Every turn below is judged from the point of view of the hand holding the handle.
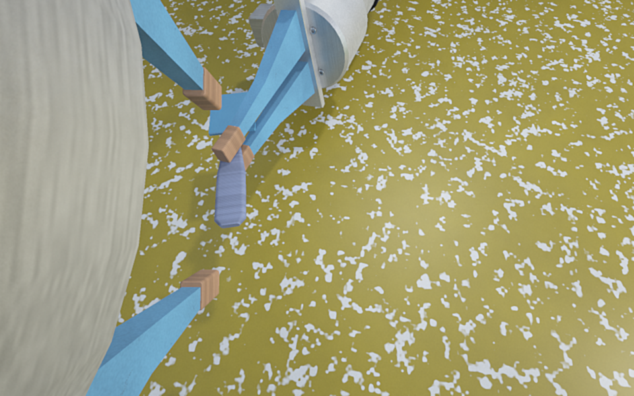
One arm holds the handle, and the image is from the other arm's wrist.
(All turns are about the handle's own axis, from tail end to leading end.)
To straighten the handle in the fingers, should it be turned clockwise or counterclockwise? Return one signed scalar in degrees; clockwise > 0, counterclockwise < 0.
9
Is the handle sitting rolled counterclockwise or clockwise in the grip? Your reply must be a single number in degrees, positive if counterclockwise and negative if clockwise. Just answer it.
9
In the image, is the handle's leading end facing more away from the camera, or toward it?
toward
